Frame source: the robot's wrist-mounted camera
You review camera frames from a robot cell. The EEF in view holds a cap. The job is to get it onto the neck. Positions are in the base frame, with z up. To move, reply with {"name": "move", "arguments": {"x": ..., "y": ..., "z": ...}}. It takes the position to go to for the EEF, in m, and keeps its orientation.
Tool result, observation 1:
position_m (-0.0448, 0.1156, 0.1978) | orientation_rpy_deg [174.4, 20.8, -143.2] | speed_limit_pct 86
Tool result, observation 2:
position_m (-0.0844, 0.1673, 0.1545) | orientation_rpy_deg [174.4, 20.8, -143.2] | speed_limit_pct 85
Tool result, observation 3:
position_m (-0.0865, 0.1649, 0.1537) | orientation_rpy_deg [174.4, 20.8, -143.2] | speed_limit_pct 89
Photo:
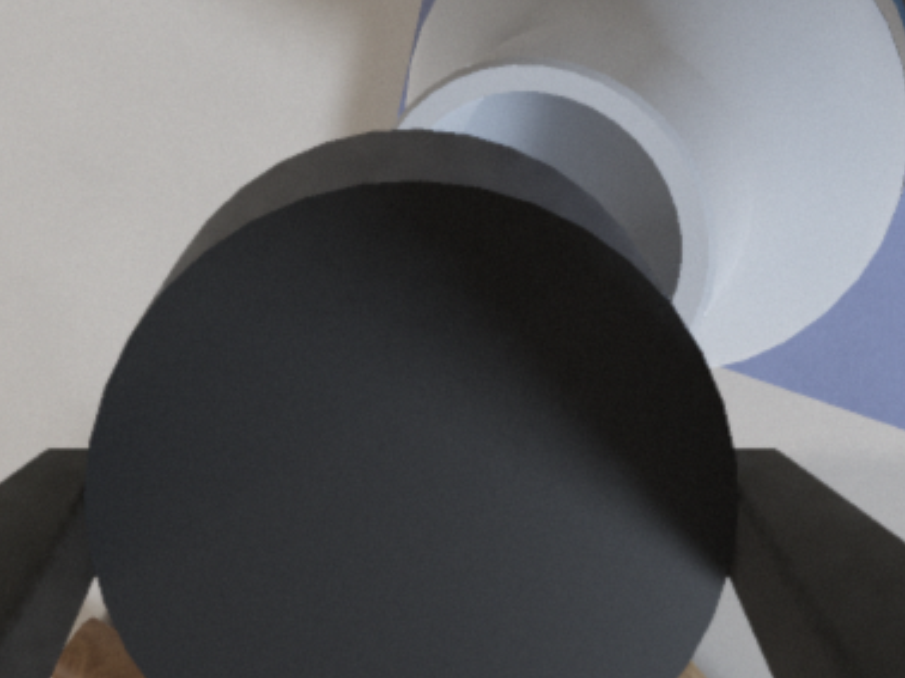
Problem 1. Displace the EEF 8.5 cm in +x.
{"name": "move", "arguments": {"x": -0.0015, "y": 0.1649, "z": 0.1537}}
